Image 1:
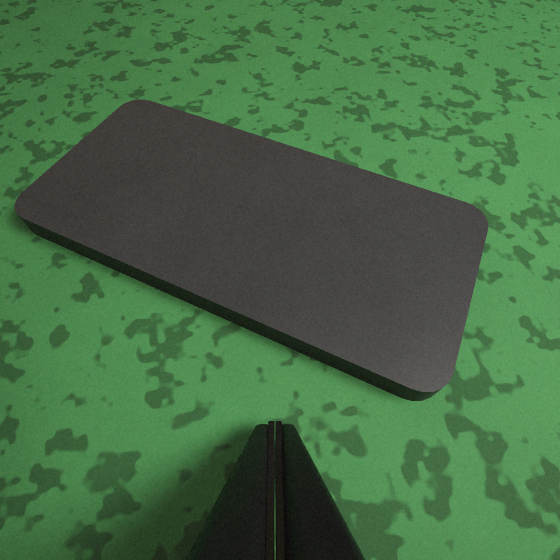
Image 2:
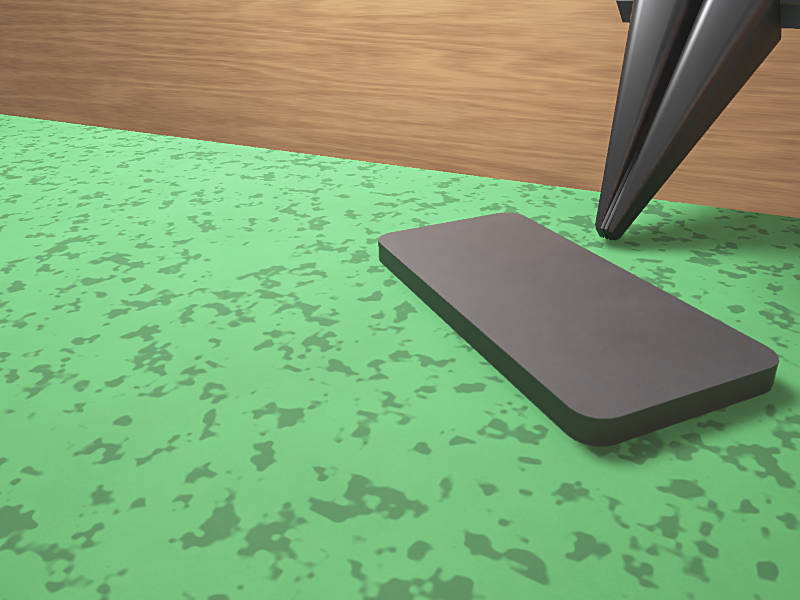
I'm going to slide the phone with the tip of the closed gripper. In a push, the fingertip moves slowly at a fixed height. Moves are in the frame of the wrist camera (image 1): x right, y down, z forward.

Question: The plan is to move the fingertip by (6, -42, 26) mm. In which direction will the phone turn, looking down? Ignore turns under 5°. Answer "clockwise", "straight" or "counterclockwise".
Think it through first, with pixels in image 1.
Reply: The push goes from (275, 437) to (294, 276).
In image 1, it goes mostly up.
The center of mass is at (250, 218).
The push's line passes right of the center of mass.
Pushing up, right of the center of mass, turns it counterclockwise.
Answer: counterclockwise

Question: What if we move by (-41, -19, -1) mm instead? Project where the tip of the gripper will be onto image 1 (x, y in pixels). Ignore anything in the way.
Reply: (117, 365)
